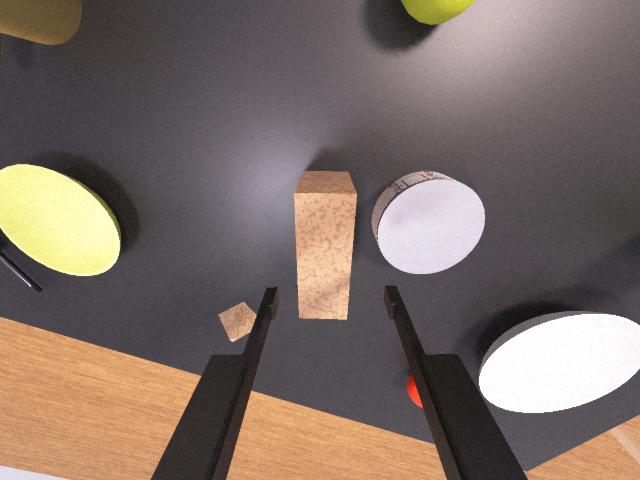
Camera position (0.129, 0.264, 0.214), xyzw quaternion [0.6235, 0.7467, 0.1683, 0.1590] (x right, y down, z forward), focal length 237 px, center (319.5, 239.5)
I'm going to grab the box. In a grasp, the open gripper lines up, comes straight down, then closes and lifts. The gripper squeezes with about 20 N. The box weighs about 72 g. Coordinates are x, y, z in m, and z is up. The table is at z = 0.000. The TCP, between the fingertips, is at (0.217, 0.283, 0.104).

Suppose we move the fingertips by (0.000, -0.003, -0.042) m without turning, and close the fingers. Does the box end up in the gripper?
Yes.

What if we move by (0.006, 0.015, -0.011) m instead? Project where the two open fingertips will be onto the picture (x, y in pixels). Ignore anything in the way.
(303, 293) and (400, 292)
